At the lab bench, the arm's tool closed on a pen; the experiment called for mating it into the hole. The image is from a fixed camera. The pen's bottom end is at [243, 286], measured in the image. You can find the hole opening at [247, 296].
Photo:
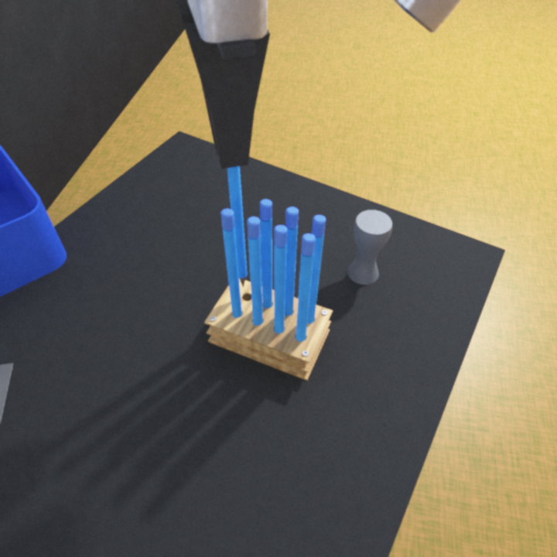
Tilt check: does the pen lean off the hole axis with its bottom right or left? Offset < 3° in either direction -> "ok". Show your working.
Bottom at [243, 286]
50 mm back along its center line: [239, 244]
If it were straight, that would be at [240, 245]
The difference has a component of 0.3 px left
At about 1.28 px/mm, that's 0.3 / 1.28 = 0.2 mm
Its tail end leans asin(0.2 / 50) = 0° that way
Final answer: ok
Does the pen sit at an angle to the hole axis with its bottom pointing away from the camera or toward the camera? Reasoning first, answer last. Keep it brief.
Bottom at [243, 286]
50 mm back along its center line: [239, 244]
If it were straight, that would be at [240, 245]
The difference has a component of 1.8 px away from the camera
At about 0.91 px/mm, that's 1.8 / 0.91 = 2.0 mm
Its tail end leans asin(2.0 / 50) = 2° that way, so its bottom points toward the camera
Final answer: Toward
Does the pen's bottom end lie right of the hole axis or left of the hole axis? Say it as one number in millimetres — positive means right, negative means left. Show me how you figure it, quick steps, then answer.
Bottom at [243, 286], hole at [247, 296]
Gap along the axis ≈ 10.2 mm
Pushed straight in, it lands at [243, 293]
Its miss has a component of 3.3 px left
Scale that way ≈ 1.14 px/mm
Offset = 3.3 / 1.14 = 2.9 mm
Final answer: -2.9
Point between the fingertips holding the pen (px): [231, 157]
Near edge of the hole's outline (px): [247, 300]
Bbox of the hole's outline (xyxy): [242, 292, 252, 300]
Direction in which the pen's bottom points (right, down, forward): [0.00, 0.68, 0.74]
